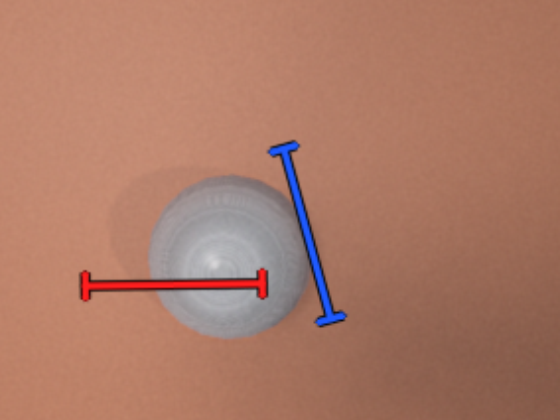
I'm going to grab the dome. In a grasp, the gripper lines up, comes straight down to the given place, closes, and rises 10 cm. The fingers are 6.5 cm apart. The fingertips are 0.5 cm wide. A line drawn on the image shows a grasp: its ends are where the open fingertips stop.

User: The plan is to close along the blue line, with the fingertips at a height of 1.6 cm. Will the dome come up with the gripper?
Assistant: No.
